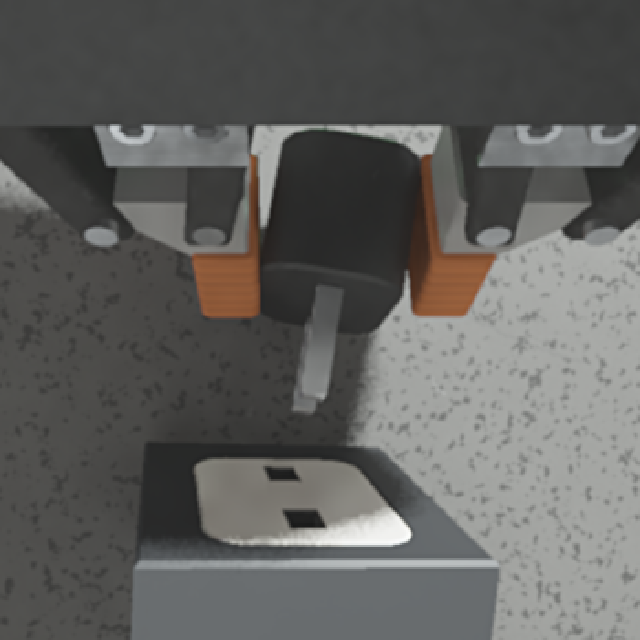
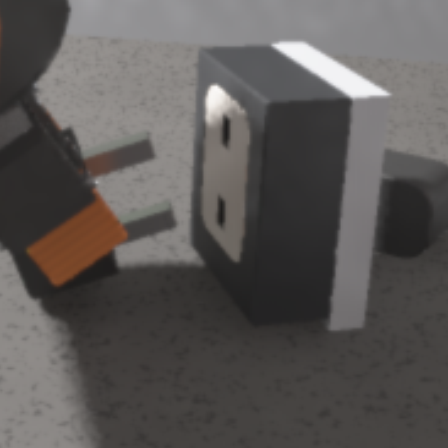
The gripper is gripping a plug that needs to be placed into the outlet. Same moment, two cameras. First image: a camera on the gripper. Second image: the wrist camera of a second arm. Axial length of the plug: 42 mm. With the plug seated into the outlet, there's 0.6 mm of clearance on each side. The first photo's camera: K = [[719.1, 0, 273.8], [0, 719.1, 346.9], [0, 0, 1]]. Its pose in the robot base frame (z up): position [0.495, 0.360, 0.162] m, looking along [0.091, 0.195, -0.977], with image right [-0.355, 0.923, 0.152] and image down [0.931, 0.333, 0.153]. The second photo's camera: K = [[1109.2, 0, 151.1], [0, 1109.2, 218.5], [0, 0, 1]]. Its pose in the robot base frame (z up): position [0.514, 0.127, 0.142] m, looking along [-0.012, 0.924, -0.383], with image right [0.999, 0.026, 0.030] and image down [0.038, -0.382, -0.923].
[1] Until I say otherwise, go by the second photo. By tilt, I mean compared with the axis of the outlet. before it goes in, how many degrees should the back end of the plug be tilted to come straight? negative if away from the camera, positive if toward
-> +15°
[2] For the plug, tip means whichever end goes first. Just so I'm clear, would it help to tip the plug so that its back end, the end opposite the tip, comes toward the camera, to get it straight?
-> Yes
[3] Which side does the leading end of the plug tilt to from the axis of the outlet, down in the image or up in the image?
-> up
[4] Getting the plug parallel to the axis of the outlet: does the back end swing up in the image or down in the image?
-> up
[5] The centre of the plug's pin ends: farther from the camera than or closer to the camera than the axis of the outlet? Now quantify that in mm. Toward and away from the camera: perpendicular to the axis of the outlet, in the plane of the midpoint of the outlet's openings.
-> 2.1 mm farther
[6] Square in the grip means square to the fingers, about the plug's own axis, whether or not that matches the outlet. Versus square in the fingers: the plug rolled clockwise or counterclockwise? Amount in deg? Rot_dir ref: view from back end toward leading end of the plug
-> 2° counterclockwise
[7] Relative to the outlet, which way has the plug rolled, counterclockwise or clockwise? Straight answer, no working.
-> clockwise
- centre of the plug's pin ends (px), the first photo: [306, 405]
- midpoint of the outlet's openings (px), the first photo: [292, 494]
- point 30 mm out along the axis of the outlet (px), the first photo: [304, 322]
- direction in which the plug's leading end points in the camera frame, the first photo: [-0.17, 0.97, -0.19]
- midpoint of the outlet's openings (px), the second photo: [223, 172]
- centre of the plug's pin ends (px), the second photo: [163, 179]
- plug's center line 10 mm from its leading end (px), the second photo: [126, 191]
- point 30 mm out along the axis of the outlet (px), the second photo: [109, 180]
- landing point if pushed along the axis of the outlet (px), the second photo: [221, 175]
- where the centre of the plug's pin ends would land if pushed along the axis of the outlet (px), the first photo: [300, 491]
